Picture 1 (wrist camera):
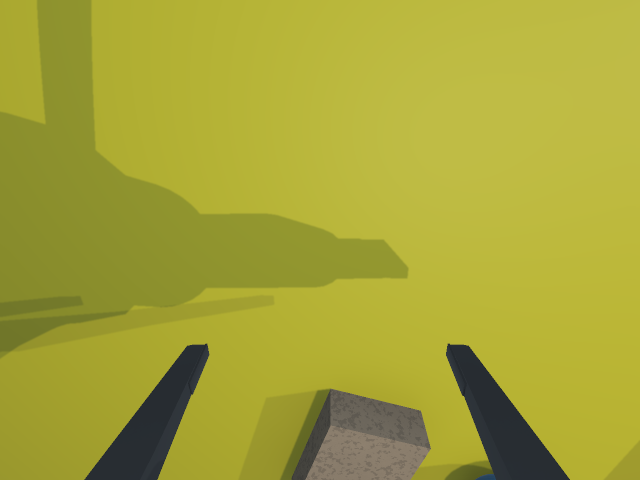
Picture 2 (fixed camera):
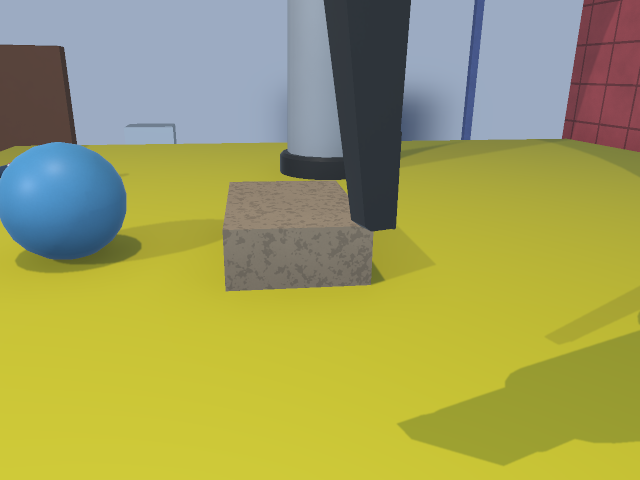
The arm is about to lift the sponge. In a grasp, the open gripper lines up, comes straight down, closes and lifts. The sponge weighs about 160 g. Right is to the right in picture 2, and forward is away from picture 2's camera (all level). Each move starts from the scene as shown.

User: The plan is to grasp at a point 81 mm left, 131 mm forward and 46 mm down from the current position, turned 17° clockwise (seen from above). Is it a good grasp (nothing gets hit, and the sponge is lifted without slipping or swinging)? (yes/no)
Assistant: yes

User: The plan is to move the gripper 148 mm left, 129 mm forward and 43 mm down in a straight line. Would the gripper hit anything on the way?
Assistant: Yes

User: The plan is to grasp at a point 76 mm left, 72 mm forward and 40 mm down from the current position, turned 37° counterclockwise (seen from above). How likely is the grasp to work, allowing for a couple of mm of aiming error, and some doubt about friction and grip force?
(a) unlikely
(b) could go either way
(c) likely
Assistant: a

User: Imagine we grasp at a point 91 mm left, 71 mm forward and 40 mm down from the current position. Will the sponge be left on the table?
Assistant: Yes

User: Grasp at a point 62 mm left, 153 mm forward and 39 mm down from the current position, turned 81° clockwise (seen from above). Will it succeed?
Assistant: No

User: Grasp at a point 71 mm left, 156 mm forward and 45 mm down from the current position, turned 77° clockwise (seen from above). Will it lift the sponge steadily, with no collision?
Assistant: No
